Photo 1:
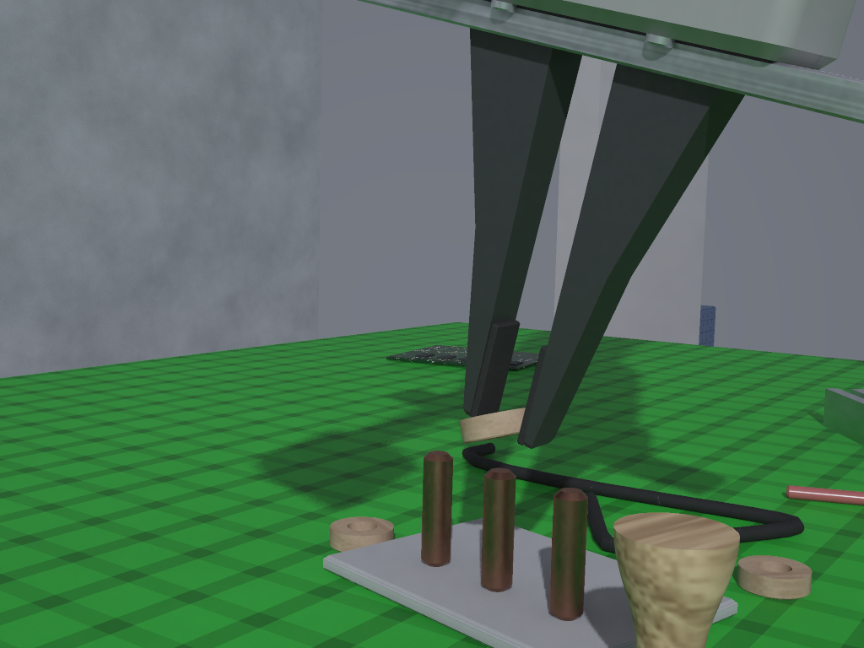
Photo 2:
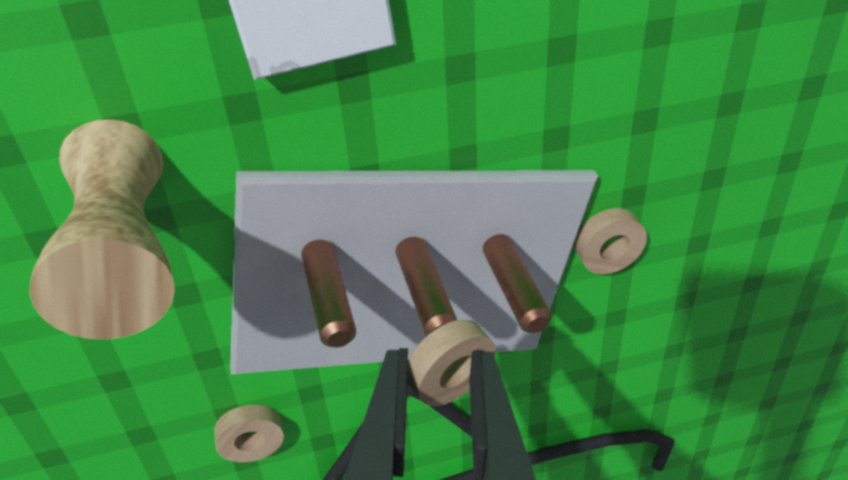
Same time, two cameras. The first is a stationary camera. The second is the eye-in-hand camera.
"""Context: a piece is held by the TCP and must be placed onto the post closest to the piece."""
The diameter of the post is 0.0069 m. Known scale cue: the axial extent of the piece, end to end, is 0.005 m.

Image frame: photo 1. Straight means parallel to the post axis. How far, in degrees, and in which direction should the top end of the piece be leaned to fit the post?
12° to the right
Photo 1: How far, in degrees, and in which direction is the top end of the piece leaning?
12° to the left
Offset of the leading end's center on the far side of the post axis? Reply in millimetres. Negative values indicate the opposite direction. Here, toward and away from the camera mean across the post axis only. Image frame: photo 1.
-4.4
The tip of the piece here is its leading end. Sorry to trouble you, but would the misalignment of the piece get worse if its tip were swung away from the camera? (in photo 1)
No
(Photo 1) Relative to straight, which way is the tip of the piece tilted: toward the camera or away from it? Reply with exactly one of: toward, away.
toward
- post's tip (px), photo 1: x=500, y=470
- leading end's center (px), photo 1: x=501, y=436
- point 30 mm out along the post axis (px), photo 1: x=504, y=331
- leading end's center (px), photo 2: x=442, y=353
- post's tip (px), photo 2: x=443, y=331
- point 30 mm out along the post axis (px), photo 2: x=494, y=462
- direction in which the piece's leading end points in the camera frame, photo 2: [-0.55, -0.59, 0.60]
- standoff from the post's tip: 8.3 mm
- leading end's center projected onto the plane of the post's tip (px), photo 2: x=430, y=321
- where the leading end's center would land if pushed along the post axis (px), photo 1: x=500, y=475
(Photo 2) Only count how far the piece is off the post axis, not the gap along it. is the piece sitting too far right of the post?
no
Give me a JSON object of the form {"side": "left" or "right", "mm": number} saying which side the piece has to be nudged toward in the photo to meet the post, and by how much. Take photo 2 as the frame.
{"side": "right", "mm": 1.5}
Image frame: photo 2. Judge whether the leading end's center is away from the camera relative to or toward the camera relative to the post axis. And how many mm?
toward, 4.2 mm
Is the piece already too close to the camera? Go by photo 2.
Yes
